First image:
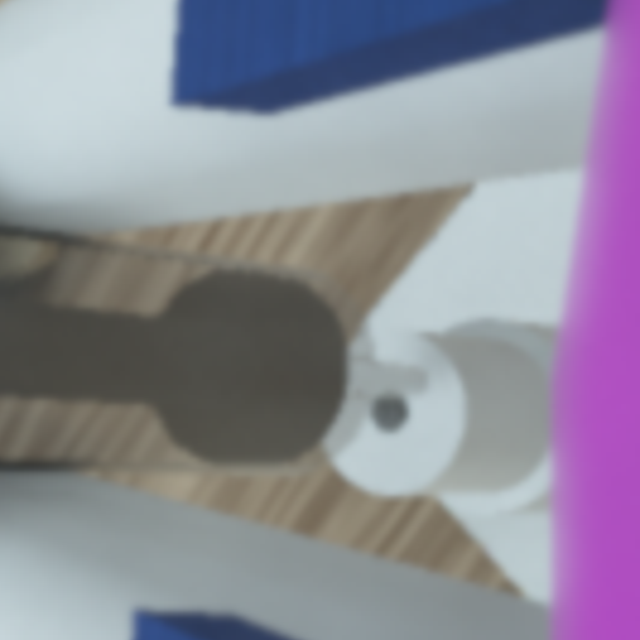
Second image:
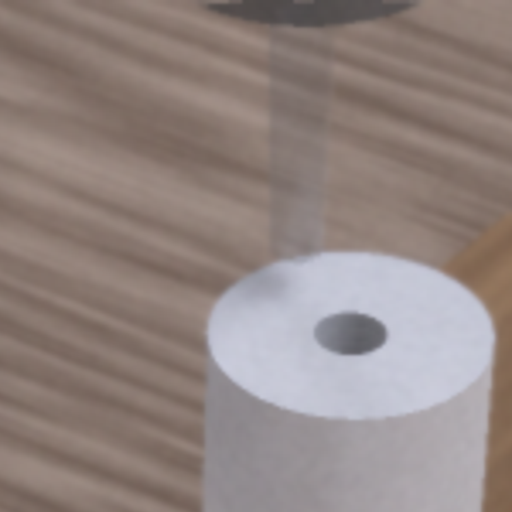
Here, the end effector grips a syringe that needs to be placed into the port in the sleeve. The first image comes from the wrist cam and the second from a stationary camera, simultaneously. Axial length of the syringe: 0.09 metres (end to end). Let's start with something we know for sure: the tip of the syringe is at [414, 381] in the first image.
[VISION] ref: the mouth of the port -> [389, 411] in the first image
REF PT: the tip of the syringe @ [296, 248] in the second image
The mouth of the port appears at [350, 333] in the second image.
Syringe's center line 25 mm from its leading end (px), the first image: [248, 368]
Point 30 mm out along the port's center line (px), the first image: [196, 403]
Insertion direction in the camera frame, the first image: [0.70, 0.03, 0.72]
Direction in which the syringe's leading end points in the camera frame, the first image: [0.71, 0.04, 0.70]
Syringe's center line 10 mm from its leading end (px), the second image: [300, 92]
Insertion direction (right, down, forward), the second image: [0.03, 0.74, 0.67]
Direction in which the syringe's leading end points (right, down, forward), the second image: [0.04, 0.72, 0.69]
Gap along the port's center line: 2.8 mm
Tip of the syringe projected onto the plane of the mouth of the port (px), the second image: [294, 290]
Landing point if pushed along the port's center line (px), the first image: [430, 382]
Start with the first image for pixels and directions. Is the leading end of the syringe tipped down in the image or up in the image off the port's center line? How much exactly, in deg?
1° down
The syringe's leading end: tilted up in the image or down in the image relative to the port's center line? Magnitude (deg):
1° down
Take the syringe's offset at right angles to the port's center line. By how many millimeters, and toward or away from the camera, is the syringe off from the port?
4.0 mm toward the camera.
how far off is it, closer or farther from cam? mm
closer, 4.0 mm
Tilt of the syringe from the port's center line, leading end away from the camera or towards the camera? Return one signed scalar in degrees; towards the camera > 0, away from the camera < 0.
2
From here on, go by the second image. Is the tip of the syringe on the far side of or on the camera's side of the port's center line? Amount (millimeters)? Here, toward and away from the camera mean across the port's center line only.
3.8 mm to the far side
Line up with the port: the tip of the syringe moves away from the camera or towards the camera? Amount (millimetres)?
3.8 mm towards
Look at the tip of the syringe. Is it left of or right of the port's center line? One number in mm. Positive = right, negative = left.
-3.1
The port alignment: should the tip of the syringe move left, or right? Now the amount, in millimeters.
3.1 mm right
